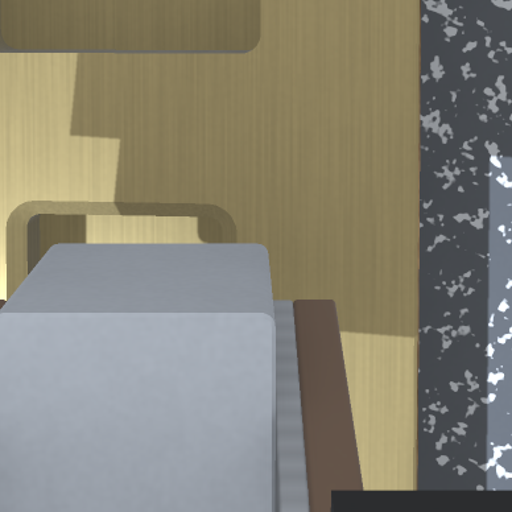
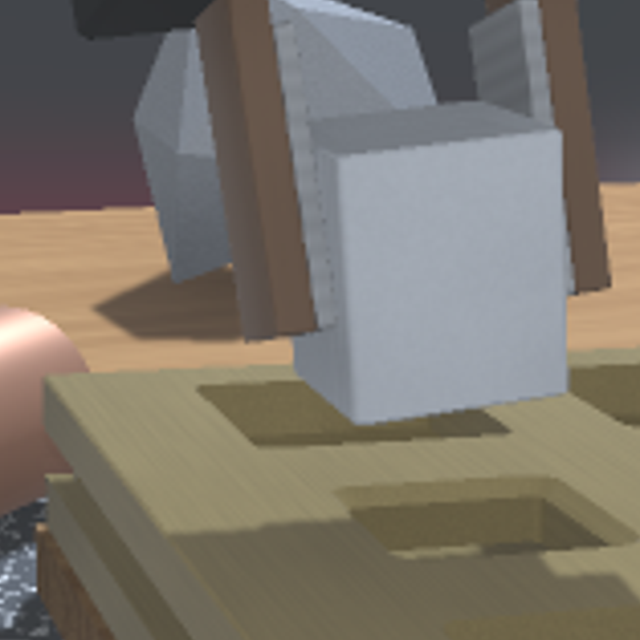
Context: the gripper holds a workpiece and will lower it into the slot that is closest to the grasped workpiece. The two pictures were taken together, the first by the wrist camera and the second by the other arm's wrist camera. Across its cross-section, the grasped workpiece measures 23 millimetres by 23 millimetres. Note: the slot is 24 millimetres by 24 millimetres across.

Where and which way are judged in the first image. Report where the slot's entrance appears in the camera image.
[120, 318]
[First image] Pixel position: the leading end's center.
[158, 352]
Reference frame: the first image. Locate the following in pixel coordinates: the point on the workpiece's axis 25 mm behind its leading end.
[134, 447]
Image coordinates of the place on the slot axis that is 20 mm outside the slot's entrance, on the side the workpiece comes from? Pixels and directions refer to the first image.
[79, 376]
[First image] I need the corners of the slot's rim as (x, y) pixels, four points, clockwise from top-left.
[21, 216], [220, 220], [220, 420], [23, 413]
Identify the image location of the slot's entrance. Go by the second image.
[482, 515]
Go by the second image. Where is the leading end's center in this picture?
[427, 383]
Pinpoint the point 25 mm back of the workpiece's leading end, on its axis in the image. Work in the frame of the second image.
[414, 141]
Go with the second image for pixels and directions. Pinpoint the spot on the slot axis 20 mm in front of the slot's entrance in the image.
[490, 333]
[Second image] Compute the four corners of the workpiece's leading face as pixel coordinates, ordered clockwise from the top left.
[292, 373], [491, 343], [572, 394], [356, 428]
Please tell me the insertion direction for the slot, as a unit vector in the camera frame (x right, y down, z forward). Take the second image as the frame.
[-0.03, 0.92, 0.38]
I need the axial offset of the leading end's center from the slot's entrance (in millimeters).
15.3 mm
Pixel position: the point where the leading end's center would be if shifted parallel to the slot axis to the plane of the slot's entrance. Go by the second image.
[422, 522]
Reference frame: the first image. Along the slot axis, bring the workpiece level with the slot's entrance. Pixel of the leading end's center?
[181, 310]
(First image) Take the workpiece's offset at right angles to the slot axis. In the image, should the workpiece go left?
Yes
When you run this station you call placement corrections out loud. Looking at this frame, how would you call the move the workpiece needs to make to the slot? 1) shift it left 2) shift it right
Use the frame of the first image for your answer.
1
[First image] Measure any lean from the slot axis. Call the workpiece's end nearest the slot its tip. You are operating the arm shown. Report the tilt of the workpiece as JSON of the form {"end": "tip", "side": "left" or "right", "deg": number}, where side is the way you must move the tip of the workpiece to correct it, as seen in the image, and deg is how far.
{"end": "tip", "side": "right", "deg": 6}
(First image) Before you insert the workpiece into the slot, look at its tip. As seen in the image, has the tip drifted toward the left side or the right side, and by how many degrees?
The left side, 6 degrees
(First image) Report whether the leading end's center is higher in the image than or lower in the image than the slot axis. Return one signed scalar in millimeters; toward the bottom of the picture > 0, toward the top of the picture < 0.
-1.2
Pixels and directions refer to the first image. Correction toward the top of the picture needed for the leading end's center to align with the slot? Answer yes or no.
no
